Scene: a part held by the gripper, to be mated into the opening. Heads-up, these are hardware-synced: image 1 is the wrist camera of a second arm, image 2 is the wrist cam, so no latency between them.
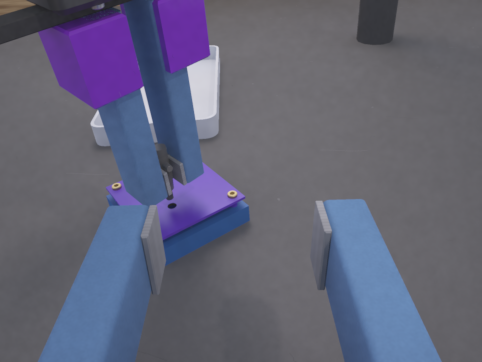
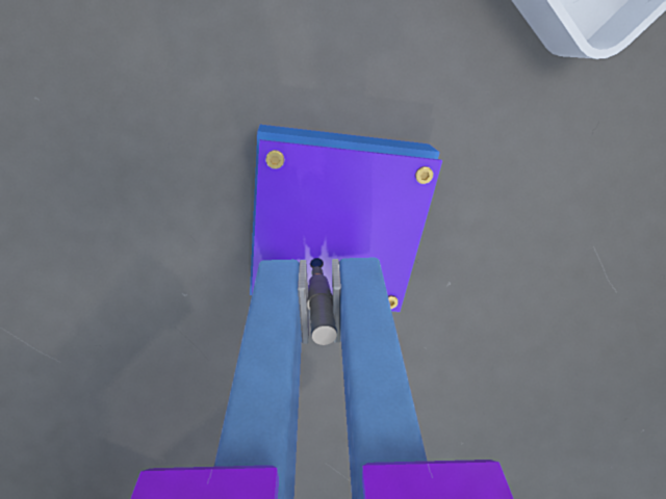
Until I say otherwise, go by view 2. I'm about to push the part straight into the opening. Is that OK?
Yes. It's lined up and straight, so slide it straight in.
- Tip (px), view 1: (169, 198)
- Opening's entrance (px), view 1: (172, 205)
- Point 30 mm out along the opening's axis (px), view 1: (162, 163)
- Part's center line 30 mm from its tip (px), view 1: (160, 154)
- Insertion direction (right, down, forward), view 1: [0.07, 0.80, 0.59]
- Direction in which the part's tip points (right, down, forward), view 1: [0.07, 0.80, 0.59]
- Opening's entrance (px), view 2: (316, 263)
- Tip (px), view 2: (317, 271)
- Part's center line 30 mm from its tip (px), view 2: (323, 324)
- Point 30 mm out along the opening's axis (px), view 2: (322, 312)
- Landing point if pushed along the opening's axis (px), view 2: (316, 263)
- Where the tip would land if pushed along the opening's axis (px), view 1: (171, 205)
